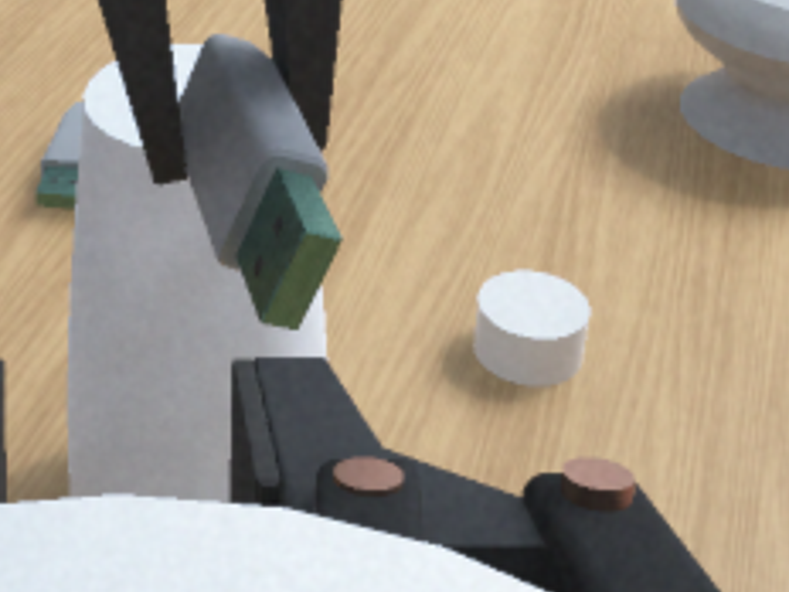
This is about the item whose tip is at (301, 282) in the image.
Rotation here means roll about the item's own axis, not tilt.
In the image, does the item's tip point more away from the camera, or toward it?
Toward

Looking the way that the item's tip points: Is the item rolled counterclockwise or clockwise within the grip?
Counterclockwise

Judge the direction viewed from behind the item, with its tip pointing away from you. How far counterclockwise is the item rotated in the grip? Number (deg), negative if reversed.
28
